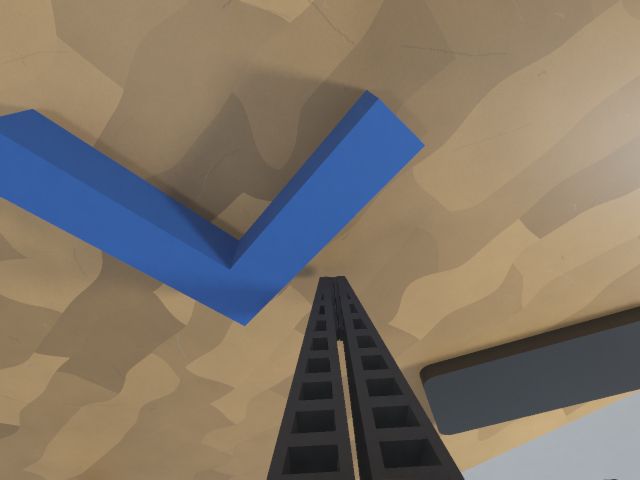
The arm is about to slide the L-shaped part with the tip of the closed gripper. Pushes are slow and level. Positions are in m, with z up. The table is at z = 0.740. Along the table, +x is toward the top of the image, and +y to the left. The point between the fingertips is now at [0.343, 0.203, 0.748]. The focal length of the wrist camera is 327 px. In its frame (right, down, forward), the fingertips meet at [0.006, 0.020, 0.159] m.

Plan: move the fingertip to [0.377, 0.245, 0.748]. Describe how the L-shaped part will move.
It slides along with almost no turn.

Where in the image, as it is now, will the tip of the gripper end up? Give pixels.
[235, 220]

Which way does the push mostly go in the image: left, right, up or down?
left
